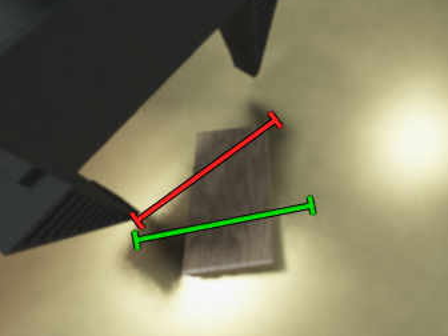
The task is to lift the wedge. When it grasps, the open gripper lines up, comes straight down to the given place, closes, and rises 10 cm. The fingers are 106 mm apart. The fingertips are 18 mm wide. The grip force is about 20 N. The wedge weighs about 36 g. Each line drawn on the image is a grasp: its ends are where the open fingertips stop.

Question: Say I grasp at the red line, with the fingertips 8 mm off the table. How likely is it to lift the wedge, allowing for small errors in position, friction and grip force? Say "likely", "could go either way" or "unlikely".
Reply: unlikely
